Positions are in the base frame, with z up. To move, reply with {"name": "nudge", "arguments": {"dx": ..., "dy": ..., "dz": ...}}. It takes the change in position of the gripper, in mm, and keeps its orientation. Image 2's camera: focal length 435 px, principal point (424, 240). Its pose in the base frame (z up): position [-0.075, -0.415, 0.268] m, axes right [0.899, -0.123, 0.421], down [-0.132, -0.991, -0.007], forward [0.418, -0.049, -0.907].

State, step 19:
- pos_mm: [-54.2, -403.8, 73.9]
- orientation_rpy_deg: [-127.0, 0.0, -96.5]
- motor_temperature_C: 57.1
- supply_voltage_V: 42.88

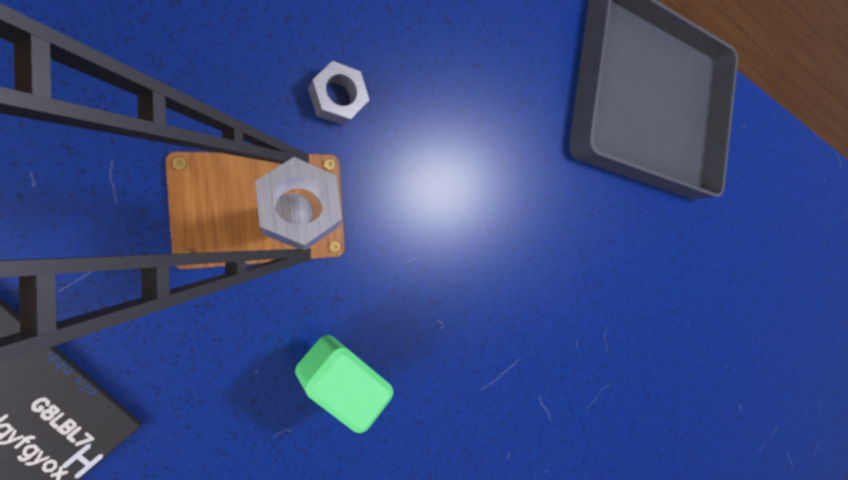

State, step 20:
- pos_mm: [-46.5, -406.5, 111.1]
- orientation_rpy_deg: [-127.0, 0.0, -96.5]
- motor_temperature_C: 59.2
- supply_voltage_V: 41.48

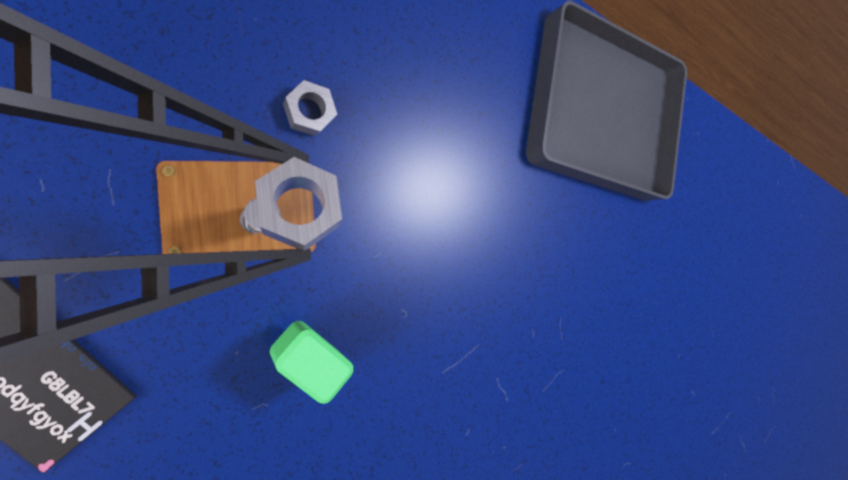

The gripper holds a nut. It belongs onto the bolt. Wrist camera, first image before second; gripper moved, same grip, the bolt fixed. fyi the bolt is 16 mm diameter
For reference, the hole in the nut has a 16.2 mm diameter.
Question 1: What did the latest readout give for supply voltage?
41.48 V

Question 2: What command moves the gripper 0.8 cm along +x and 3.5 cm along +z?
{"name": "nudge", "arguments": {"dx": 8.0, "dy": 0.0, "dz": 35.0}}

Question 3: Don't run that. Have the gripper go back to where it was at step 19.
{"name": "nudge", "arguments": {"dx": -7.7, "dy": 2.7, "dz": -37.2}}
